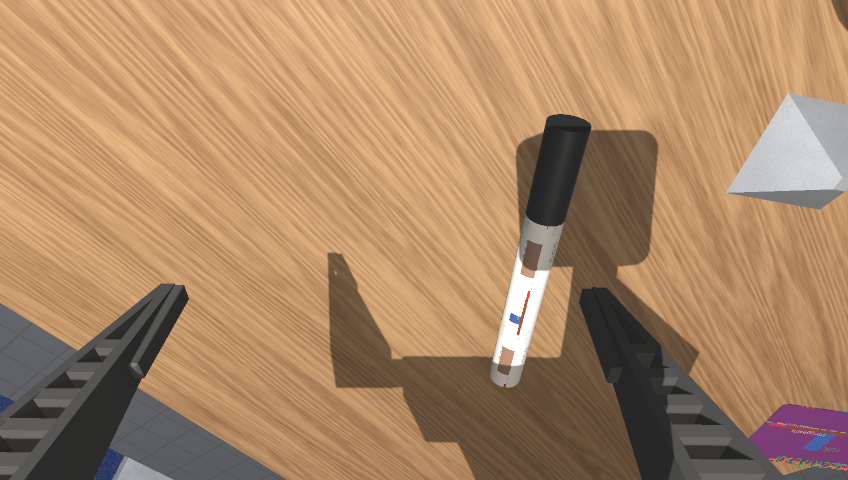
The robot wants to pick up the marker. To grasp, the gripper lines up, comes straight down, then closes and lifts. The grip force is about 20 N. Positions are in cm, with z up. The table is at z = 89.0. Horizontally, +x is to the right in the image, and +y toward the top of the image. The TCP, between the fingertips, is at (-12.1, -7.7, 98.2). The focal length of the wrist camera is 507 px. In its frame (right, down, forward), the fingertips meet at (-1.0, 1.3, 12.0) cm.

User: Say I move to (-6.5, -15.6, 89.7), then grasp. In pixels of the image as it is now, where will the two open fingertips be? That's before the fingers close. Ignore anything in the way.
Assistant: (426, 296) and (627, 298)

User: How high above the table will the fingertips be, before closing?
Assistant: 0.7 cm

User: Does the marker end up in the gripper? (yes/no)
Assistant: yes

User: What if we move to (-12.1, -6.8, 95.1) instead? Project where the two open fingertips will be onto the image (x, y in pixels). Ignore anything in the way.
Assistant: (221, 191) and (559, 193)

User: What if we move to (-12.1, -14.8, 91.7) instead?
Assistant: (292, 314) and (512, 316)

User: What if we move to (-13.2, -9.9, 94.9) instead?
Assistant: (212, 273) and (507, 276)
